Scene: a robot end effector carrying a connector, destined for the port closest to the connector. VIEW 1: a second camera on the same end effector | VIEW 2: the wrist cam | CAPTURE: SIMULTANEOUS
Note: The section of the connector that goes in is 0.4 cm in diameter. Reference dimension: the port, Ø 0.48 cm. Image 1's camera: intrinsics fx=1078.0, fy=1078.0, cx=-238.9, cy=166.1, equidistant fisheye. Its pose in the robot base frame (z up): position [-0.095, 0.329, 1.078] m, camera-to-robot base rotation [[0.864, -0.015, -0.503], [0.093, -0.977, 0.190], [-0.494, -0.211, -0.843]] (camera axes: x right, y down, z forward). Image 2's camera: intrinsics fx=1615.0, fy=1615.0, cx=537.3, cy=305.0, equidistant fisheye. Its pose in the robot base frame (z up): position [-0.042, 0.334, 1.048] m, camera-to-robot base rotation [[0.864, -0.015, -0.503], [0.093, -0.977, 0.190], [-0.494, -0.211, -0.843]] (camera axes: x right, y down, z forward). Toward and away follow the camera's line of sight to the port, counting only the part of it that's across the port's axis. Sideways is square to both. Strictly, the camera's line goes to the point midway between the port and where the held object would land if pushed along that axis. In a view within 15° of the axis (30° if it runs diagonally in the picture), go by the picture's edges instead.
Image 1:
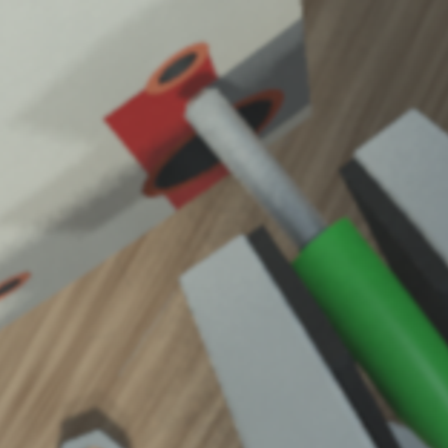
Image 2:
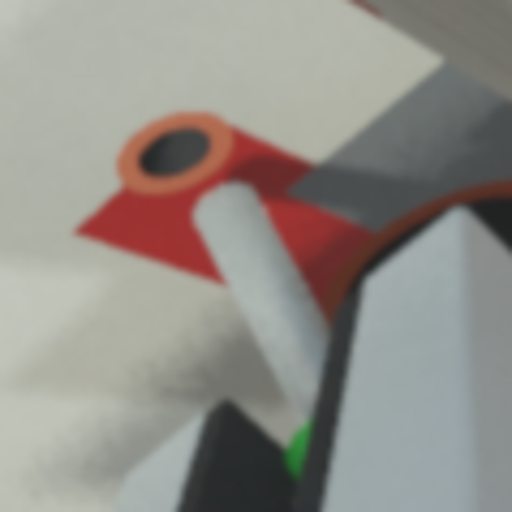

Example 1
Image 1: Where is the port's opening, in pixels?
[177, 68]
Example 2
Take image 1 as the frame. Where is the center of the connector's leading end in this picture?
[197, 99]
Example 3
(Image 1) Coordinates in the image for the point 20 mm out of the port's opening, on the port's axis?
[297, 242]
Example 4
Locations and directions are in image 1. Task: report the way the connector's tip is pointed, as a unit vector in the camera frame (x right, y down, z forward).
[-0.49, -0.74, 0.46]
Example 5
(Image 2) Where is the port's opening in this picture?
[174, 152]
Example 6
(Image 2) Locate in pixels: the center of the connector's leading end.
[220, 200]
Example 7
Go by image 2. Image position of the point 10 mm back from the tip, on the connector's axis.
[287, 323]
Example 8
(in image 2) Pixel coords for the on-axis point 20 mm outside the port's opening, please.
[286, 429]
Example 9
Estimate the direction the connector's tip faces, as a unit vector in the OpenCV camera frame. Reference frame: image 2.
[-0.49, -0.74, 0.46]
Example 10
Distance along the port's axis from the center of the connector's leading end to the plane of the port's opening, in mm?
2.7 mm
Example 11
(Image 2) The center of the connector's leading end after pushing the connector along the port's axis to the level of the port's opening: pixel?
[207, 166]
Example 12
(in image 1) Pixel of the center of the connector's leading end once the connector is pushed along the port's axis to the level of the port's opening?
[181, 77]
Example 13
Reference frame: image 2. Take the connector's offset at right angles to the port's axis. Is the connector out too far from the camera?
Yes
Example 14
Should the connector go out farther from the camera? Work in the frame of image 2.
No
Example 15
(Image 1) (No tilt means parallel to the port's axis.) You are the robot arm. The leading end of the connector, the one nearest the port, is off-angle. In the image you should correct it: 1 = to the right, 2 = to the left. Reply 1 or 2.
1
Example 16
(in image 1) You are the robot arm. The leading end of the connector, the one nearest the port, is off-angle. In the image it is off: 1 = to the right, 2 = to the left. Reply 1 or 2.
2
